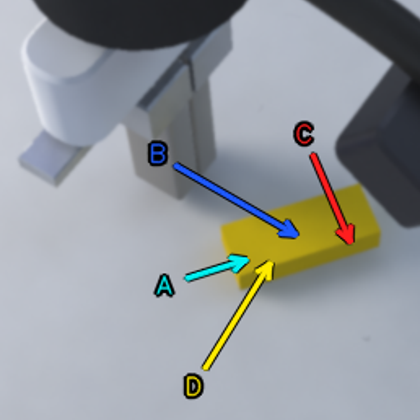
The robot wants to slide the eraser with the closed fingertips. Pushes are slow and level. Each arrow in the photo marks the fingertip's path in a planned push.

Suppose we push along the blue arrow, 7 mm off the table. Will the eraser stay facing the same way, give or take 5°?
No.
